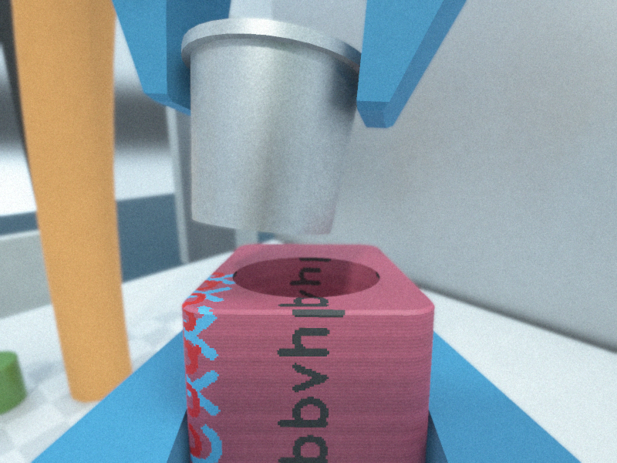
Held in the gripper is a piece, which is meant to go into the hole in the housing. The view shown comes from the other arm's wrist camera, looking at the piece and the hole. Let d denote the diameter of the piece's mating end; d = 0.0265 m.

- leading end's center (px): (263, 224)
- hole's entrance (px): (306, 273)
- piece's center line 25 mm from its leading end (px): (276, 92)
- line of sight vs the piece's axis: 85°
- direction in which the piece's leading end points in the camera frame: [-0.11, 0.99, 0.10]
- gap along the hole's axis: 12 mm
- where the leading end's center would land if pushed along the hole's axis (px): (264, 282)
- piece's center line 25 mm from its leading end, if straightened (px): (261, 89)
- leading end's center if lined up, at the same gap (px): (306, 220)
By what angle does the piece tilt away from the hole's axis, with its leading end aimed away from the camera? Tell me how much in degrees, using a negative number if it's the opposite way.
-3
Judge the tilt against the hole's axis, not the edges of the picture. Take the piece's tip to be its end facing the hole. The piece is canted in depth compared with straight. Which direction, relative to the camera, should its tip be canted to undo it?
Away from the camera
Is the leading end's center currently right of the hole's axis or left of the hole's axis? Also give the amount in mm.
left, 9 mm
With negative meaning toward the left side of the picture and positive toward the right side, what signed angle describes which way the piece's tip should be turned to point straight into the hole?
+6°
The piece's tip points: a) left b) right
a
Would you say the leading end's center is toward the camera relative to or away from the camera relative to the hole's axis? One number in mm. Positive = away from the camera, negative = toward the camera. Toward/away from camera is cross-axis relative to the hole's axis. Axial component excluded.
-7
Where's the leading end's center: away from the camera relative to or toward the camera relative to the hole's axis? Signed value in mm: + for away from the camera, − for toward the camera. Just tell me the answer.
-7
